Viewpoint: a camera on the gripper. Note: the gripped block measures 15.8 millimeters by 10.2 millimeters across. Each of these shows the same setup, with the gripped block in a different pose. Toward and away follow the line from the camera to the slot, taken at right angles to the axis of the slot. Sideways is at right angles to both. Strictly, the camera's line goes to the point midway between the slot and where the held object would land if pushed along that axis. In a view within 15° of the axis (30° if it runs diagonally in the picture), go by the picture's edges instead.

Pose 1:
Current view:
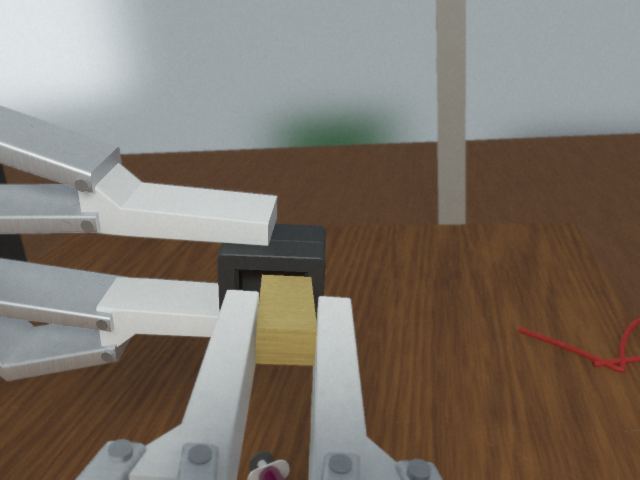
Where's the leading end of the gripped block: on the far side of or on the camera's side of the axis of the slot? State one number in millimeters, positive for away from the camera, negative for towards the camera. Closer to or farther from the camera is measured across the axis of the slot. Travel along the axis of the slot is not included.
-10
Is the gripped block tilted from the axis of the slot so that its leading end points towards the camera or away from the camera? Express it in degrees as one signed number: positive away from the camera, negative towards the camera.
11
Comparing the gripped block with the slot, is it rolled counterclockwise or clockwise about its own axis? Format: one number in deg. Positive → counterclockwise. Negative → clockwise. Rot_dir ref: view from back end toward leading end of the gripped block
-2
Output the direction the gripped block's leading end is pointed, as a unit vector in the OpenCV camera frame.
[-0.05, -0.29, 0.96]

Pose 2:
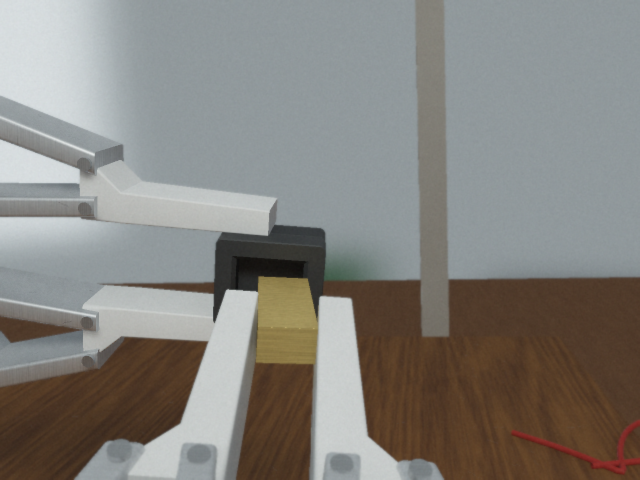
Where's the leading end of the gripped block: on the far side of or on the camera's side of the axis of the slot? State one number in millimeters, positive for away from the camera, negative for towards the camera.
-1
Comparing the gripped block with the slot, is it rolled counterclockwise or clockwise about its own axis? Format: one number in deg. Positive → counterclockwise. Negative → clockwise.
0
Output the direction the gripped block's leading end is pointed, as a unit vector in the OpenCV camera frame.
[-0.09, -0.26, 0.96]

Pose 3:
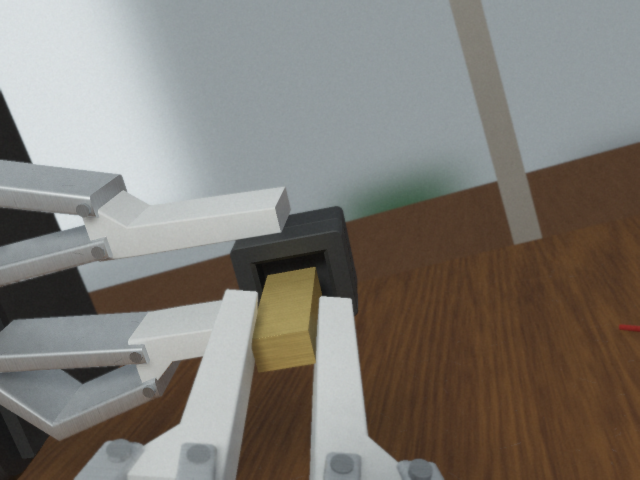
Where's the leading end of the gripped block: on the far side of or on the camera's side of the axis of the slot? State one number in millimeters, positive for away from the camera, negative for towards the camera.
0
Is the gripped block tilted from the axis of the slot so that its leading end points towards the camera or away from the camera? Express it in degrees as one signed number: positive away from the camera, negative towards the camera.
0
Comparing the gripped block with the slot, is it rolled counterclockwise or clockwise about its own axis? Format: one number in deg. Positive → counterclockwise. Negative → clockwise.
0
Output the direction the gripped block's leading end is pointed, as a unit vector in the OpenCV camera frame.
[0.04, -0.36, 0.93]

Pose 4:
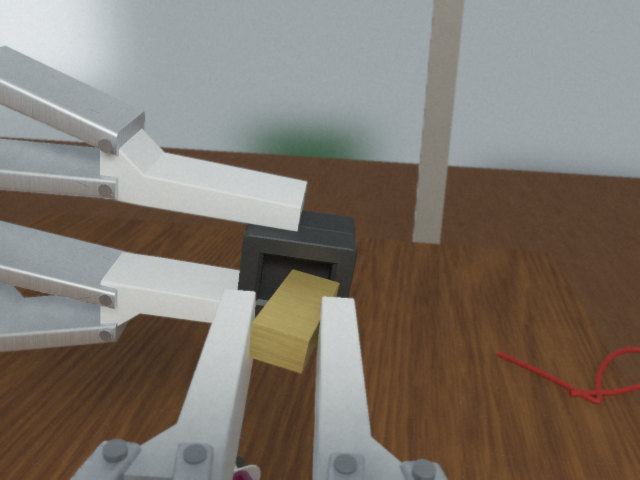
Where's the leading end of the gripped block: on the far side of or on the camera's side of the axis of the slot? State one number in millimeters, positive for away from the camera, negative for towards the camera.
0
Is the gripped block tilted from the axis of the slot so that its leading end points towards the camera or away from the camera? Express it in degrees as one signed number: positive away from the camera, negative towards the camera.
8
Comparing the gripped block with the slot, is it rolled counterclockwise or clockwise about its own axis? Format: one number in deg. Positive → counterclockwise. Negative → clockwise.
-3
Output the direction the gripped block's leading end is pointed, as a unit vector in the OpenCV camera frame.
[0.22, -0.30, 0.93]

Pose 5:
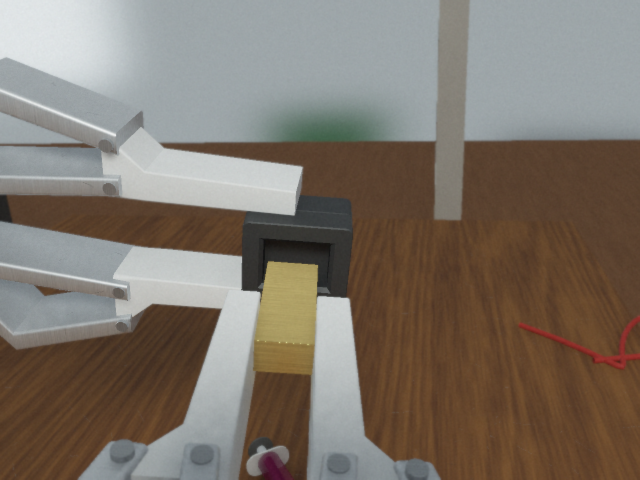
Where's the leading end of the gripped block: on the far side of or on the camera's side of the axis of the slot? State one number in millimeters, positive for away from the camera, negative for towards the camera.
-3
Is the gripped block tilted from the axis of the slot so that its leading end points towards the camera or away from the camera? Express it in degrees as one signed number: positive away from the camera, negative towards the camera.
0
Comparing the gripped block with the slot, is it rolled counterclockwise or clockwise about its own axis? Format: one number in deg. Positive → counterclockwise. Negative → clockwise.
0
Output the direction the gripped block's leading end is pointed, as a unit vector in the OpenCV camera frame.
[0.02, -0.47, 0.88]

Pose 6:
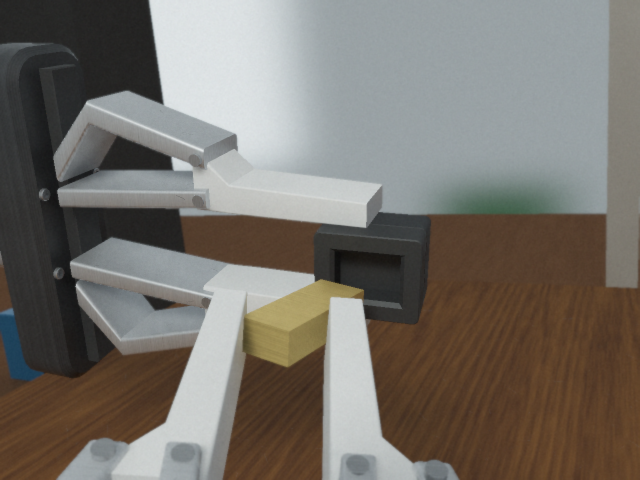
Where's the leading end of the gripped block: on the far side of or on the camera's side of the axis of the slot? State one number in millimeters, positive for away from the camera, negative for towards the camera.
3
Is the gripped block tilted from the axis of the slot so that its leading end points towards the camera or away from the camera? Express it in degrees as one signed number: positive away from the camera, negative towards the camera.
0
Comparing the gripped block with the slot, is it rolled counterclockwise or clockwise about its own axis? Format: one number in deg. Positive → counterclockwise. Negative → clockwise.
-1
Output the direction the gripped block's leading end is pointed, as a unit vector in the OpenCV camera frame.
[0.53, -0.20, 0.82]

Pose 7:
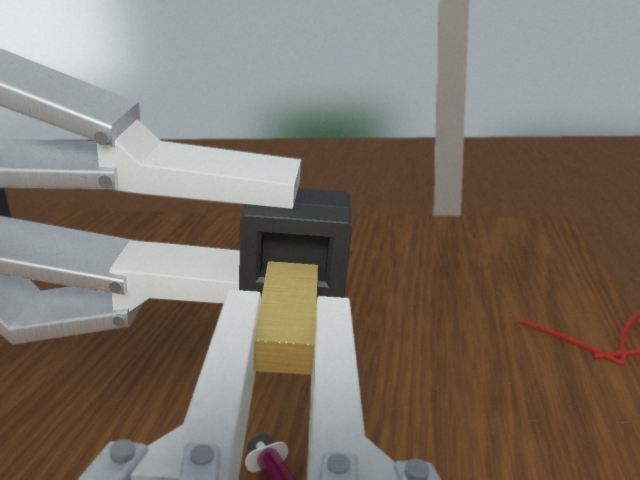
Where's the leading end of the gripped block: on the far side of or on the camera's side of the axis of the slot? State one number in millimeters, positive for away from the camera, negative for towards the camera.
0
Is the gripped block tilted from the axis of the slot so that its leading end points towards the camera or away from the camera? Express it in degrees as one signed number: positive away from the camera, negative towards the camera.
0
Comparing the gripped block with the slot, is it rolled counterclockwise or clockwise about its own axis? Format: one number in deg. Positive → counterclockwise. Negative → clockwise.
0
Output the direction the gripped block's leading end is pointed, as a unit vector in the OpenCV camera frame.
[0.02, -0.47, 0.88]

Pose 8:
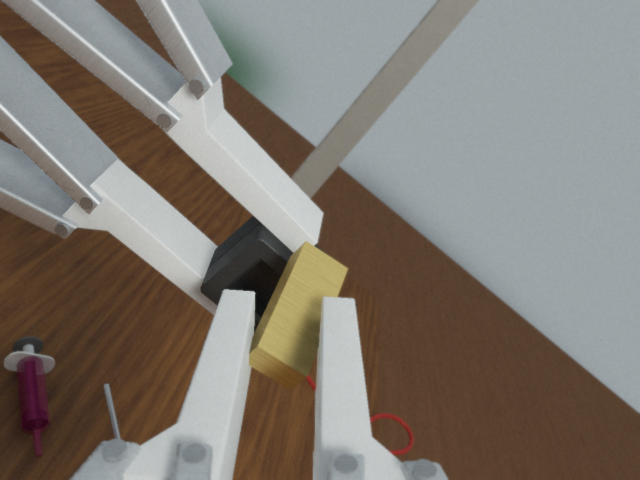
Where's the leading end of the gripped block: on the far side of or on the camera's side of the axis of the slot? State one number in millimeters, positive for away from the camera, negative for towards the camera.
-22
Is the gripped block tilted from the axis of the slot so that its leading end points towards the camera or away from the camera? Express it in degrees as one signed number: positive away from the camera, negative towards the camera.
-16
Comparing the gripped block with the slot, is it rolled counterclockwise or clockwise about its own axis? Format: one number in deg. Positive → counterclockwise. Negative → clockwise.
12
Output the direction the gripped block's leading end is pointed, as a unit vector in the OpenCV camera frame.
[0.29, -0.68, 0.68]
